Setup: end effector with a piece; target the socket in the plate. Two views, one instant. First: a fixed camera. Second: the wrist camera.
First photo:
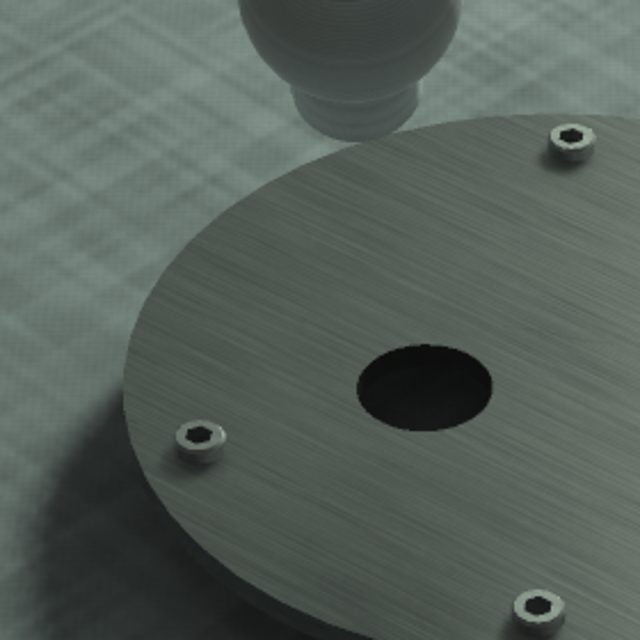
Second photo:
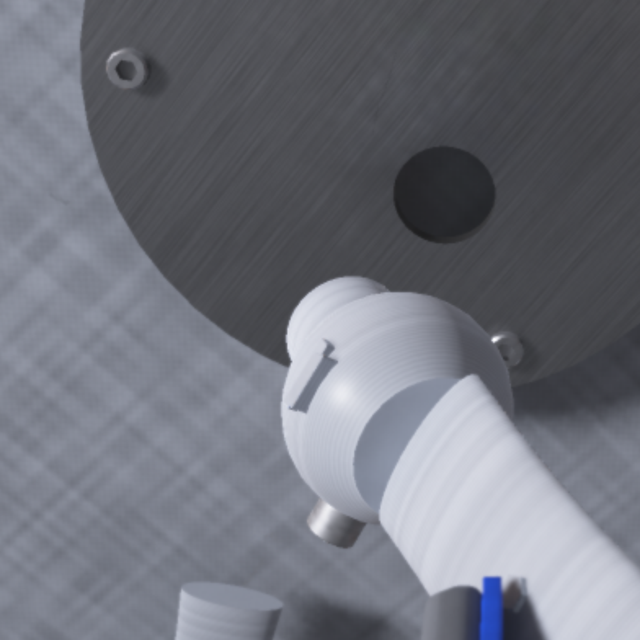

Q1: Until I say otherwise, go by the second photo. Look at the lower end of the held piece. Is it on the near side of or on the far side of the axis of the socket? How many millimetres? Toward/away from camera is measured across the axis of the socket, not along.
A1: Far side, 9.7 mm
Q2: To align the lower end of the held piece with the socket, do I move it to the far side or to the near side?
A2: Near side
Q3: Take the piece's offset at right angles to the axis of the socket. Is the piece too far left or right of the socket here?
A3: left
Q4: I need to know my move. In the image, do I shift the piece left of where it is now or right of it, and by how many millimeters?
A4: Right of it, 8.7 mm
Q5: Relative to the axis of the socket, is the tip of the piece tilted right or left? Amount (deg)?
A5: Left, 23°
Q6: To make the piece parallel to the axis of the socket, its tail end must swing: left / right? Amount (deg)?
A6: Left, 23°
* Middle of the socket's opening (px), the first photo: [424, 387]
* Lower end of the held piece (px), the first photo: [356, 88]
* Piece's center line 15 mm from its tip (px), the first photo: [352, 20]
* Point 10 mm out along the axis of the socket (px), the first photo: [423, 322]
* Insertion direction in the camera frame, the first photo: [0.00, 0.73, 0.68]
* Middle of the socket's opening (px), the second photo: [444, 195]
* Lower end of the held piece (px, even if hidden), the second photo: [344, 329]
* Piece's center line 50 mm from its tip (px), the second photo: [499, 547]
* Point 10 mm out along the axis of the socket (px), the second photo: [440, 215]
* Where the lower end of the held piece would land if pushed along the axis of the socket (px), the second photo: [377, 235]
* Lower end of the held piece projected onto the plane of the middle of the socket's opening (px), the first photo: [366, 332]
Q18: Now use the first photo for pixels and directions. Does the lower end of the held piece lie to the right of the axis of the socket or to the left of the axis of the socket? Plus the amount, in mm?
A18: Left, 6.9 mm
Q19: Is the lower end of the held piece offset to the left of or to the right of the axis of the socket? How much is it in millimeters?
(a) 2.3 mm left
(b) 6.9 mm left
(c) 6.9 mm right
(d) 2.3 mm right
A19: b
